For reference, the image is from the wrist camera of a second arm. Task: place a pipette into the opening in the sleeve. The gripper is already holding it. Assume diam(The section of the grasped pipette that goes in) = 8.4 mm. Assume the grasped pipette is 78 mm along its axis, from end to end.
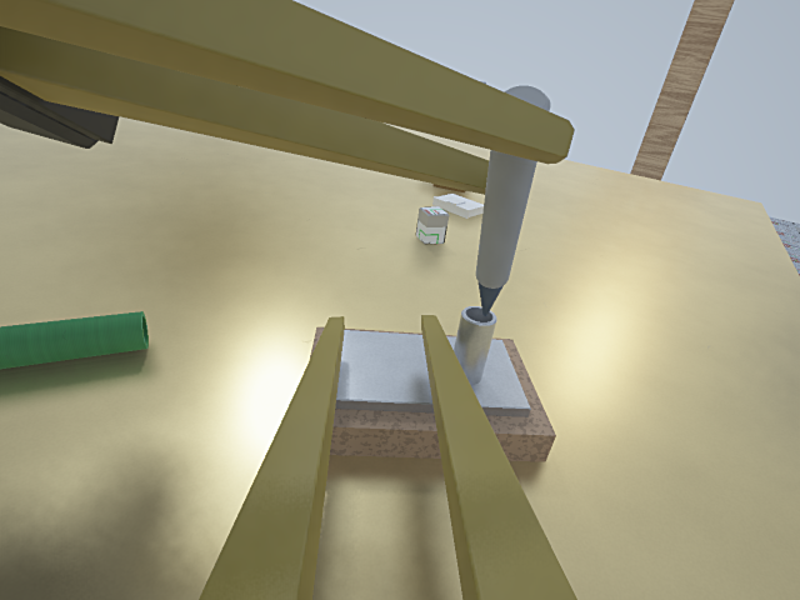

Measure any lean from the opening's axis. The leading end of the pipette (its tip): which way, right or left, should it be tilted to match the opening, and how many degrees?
Left, 2°
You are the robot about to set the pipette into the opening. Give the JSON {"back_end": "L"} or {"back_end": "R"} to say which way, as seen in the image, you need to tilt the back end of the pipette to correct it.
{"back_end": "R"}
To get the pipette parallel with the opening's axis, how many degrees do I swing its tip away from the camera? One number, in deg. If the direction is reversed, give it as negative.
-31
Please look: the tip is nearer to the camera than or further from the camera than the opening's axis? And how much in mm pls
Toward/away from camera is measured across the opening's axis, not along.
0 mm
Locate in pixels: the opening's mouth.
(479, 314)
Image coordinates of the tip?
(485, 313)
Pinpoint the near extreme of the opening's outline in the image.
(477, 321)
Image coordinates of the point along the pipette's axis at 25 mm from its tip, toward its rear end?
(493, 270)
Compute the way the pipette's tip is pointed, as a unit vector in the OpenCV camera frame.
[0.06, 0.51, 0.86]
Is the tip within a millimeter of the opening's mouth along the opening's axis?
yes
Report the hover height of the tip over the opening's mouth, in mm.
1
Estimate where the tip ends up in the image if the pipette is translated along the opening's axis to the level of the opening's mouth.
(484, 315)
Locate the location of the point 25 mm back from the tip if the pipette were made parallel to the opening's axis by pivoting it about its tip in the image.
(502, 243)
